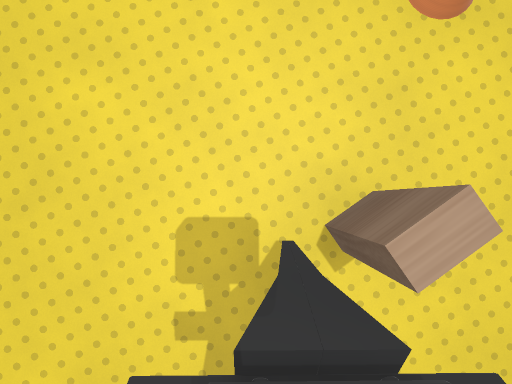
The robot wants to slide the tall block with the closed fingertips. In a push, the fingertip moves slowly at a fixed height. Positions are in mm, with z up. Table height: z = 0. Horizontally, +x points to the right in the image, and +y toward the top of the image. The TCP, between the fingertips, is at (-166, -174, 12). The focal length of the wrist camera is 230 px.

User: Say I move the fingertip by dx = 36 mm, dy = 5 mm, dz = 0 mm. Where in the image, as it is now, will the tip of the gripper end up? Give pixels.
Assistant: (351, 240)

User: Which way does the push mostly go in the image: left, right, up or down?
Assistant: right

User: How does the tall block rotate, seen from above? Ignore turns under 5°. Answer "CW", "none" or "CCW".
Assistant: CCW

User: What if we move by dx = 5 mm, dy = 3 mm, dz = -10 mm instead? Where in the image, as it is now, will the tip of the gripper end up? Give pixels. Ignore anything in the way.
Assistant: (292, 240)

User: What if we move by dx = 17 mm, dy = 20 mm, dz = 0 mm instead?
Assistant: (317, 213)

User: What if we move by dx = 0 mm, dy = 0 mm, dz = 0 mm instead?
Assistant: (285, 250)
